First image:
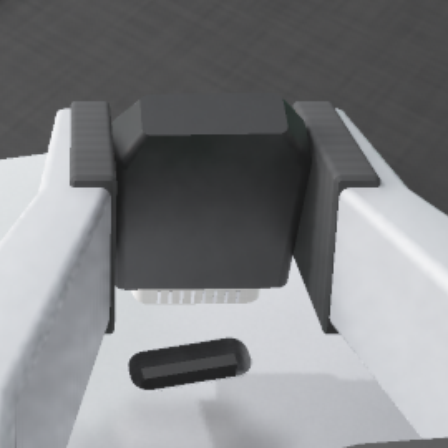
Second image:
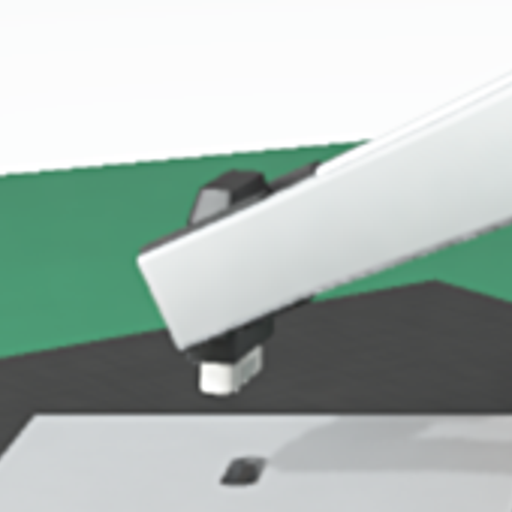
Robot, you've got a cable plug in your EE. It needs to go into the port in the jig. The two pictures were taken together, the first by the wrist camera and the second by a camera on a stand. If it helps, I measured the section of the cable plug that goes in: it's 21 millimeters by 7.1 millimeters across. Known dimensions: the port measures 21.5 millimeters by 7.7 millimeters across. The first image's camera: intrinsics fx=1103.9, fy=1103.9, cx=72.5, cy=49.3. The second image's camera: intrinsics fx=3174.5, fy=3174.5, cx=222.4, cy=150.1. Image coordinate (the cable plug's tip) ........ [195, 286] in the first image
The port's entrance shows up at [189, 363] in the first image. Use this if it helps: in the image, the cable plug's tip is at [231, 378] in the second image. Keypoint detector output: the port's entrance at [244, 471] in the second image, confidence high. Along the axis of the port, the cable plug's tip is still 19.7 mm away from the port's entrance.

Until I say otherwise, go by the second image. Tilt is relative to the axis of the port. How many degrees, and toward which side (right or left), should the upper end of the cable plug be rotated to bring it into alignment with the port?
2° to the left

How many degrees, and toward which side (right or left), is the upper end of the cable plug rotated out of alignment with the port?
2° to the right

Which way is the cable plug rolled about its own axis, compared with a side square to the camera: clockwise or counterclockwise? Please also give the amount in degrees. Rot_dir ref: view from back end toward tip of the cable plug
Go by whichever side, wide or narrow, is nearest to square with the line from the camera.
Clockwise, 19 degrees

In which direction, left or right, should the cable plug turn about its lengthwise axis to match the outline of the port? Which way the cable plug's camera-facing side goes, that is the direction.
Right

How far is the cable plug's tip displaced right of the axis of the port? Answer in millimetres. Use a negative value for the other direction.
-1.9

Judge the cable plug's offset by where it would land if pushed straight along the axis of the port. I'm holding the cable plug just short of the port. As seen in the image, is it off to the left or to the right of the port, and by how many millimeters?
To the left, 1.9 mm

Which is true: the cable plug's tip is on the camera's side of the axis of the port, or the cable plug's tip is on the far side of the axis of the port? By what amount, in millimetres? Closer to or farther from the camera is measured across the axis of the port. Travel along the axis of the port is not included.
Far side, 0.5 mm

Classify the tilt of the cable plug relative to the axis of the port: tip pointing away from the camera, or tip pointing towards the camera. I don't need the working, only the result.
Away

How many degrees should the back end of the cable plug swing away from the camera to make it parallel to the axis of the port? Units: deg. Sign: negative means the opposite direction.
2
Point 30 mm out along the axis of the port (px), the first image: [202, 256]
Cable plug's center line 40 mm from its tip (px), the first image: [212, 123]
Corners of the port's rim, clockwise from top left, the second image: [233, 456], [270, 457], [254, 486], [217, 486]
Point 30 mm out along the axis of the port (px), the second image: [238, 330]
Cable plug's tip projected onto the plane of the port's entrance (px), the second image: [235, 471]
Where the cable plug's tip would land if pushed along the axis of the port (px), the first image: [188, 354]
